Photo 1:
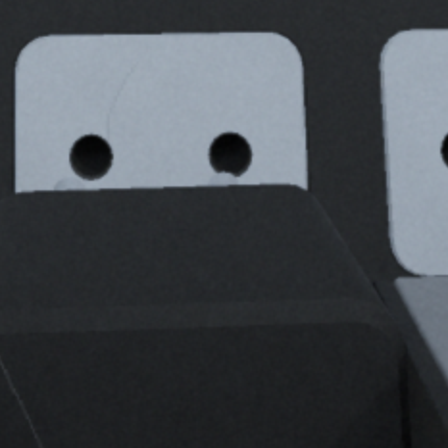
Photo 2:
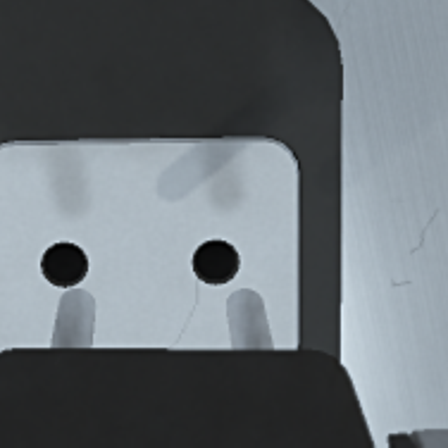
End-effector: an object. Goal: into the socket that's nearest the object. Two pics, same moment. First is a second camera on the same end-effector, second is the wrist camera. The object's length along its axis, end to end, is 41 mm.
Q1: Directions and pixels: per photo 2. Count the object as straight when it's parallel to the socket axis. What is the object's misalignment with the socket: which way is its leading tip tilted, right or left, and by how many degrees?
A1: Right, 1.9 degrees

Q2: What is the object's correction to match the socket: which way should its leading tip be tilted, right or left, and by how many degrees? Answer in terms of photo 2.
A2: Left, 1.9 degrees

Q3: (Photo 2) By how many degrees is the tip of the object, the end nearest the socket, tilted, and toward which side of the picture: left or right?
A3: 1.9° to the right

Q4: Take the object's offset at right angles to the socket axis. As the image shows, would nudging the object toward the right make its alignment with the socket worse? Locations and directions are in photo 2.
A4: Yes

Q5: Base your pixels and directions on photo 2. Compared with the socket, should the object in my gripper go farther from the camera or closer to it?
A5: It should go farther from the camera.
